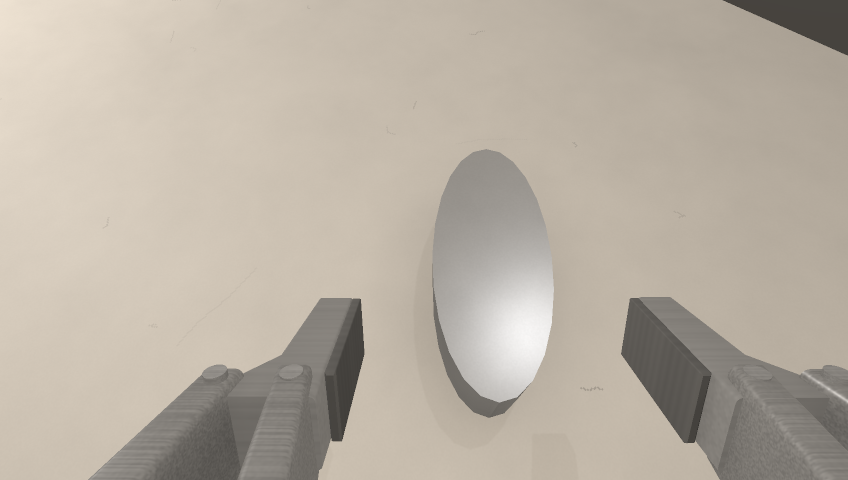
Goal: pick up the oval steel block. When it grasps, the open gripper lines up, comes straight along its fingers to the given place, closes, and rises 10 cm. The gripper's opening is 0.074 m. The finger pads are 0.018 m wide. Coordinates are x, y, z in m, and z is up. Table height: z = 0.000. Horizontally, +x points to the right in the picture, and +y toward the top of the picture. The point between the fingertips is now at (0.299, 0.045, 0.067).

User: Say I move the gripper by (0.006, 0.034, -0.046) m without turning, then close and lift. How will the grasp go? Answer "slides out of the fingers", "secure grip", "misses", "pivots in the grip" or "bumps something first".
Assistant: secure grip
